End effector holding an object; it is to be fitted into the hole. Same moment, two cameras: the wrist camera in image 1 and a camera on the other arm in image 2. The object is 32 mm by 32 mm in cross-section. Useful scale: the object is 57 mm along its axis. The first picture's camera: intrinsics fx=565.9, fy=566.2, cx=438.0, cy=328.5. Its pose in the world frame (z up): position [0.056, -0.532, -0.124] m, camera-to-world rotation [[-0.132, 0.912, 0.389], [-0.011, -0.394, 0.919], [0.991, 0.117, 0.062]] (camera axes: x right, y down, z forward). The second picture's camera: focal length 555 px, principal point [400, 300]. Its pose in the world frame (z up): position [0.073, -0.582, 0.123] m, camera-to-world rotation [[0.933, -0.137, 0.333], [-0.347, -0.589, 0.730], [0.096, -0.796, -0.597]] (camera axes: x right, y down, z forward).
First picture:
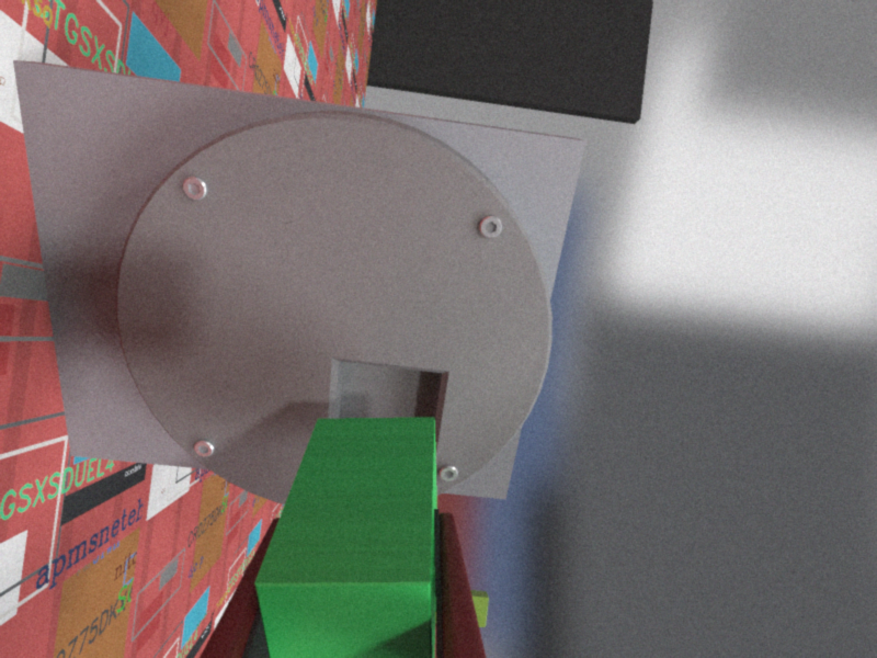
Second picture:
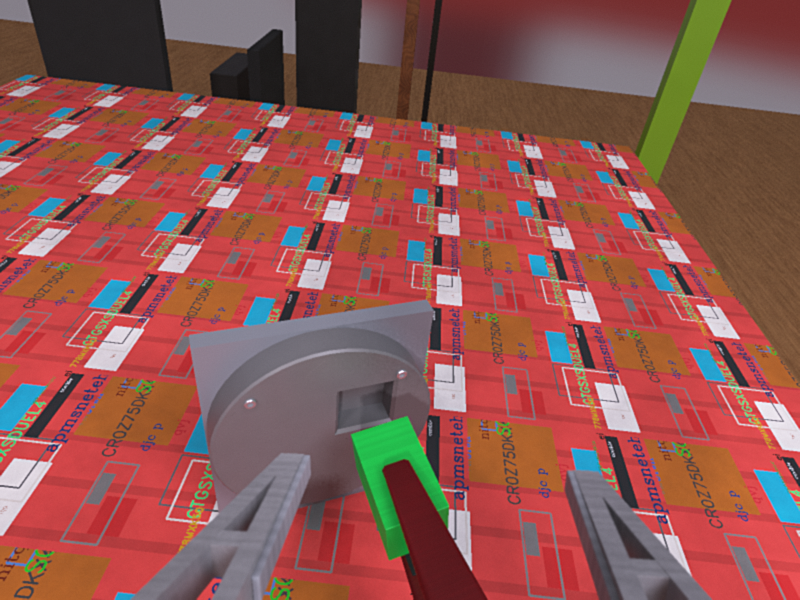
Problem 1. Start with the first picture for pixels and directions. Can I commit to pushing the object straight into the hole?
Not yet. Roll the object 9° clockwise, as seen from its back end. Then push it straight in.

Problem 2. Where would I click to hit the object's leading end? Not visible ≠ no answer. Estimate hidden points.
[379, 465]

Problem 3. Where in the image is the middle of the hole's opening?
[385, 414]

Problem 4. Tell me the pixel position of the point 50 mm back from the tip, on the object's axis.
[354, 615]

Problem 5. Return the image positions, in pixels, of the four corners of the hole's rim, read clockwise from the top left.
[337, 364], [442, 376], [429, 461], [331, 451]

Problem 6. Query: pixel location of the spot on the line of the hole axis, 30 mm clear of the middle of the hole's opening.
[377, 472]

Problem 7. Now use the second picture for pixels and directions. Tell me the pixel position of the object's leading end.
[381, 441]

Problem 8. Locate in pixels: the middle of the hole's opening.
[366, 407]

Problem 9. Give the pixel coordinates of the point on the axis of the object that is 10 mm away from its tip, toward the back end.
[386, 456]

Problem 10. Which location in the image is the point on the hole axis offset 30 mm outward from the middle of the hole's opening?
[382, 447]

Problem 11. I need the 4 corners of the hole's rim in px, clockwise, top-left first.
[340, 393], [395, 382], [390, 420], [338, 432]

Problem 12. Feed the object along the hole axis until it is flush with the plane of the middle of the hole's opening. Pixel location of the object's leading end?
[366, 407]

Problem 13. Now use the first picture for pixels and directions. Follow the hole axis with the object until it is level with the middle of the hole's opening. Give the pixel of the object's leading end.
[386, 415]

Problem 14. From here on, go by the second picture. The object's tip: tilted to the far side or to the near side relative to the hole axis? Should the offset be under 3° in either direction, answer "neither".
neither
